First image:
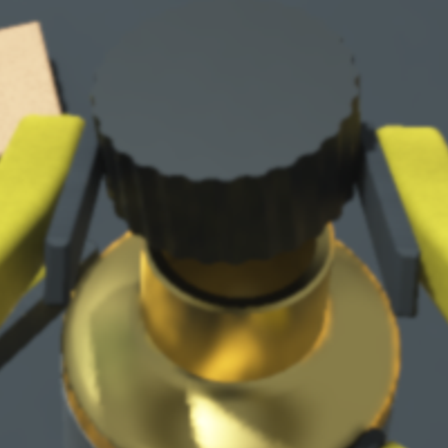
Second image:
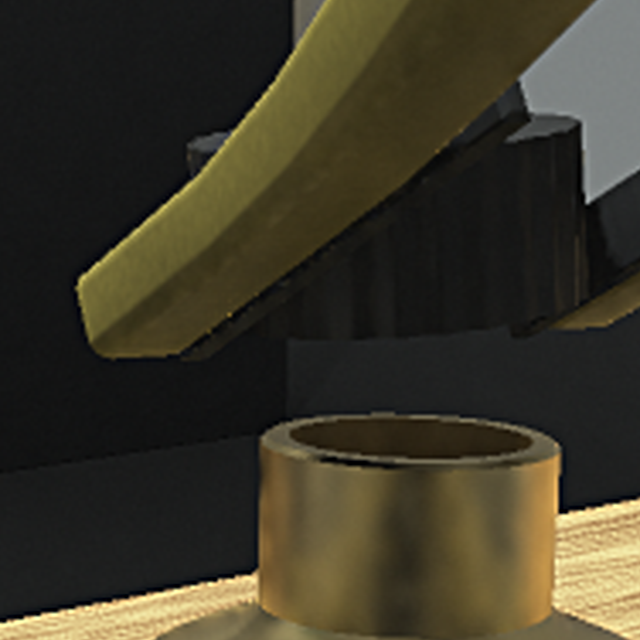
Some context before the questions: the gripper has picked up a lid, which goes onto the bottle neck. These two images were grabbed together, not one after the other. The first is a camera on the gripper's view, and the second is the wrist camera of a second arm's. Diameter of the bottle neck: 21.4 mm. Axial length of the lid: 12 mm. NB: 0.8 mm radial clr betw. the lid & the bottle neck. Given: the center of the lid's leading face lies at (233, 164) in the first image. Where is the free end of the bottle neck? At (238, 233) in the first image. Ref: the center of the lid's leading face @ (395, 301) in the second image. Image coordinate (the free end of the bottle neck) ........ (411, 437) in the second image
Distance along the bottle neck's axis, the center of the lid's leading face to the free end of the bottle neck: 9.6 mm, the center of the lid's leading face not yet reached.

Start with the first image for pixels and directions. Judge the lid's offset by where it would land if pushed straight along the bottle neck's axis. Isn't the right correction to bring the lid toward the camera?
Yes
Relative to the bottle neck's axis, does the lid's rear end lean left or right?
Left
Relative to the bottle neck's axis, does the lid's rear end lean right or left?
Left
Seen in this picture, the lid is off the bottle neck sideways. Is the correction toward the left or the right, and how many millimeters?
Toward the right, 1 mm
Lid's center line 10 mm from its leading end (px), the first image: (226, 96)
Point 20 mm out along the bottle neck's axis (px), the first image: (247, 100)
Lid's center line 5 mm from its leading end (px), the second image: (391, 231)
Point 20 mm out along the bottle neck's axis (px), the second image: (421, 155)
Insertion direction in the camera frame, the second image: [-0.04, 0.99, 0.14]
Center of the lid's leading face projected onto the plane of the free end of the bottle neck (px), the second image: (391, 436)
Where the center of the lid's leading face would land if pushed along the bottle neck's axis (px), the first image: (229, 225)
